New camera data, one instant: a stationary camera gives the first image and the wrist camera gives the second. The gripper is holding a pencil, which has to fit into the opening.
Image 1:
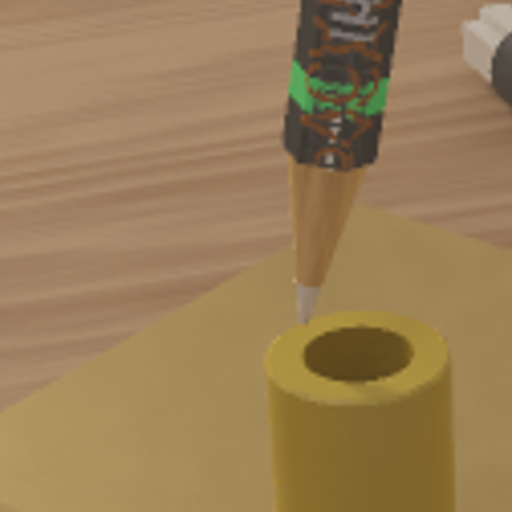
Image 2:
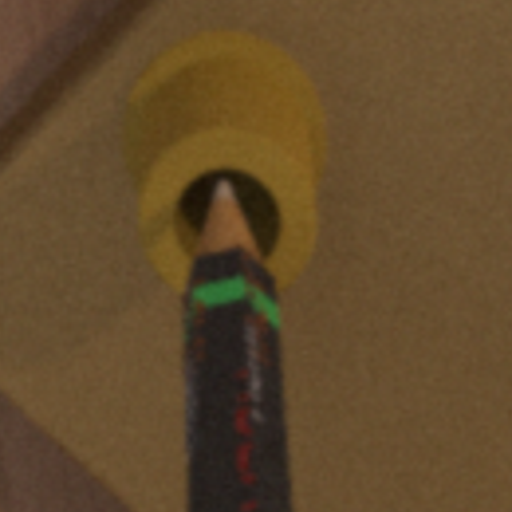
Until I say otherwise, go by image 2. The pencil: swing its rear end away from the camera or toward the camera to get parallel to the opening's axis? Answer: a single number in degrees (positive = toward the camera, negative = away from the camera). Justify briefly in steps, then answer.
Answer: If it were straight, the pencil would be seen about 19° from end-on
It's seen about 30° from end-on
Its rear end leans 30 - 19 = 11° away from the camera, so its leading end points toward the camera
So: 11
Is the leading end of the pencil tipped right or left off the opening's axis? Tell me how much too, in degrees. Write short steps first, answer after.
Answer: Leading end at [223, 185]
30 mm back along its center line: [232, 367]
If it were straight, that would be at [226, 307]
The difference has a component of 4.6 px right
At about 11.45 px/mm, that's 4.6 / 11.45 = 0.4 mm
Its rear end leans asin(0.4 / 30) = 1° that way, so its leading end points left
So: 1° left
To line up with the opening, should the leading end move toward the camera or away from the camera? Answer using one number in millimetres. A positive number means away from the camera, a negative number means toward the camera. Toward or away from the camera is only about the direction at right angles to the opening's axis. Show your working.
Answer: Image 2: leading end at [223, 185], opening at [227, 222]
Image 1: leading end at [303, 322], opening at [357, 353]
Let g be the gap along the axis, d the offset away from image 2's camera, and s the offset to the right in image 2
s ≈ -0.3 mm
In image 2 it looks -3.4 mm out along the axis: 0.34 g + 0.94 d = -3.4
In image 1 it looks 3.2 mm out along the axis: 0.87 g + 0.05 d + 0.49 s = 3.2
Solving: g = 4.1 mm, d = -5.1 mm
So: 5.1
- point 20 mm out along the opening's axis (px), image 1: [348, 163]
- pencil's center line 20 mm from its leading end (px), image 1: [332, 127]
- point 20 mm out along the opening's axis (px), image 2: [229, 301]
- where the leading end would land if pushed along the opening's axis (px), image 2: [223, 171]
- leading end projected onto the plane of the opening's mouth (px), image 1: [305, 360]
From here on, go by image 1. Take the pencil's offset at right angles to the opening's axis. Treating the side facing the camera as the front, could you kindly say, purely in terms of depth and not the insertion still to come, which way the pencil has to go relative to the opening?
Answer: Toward the back
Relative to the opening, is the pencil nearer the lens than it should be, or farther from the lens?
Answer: Nearer
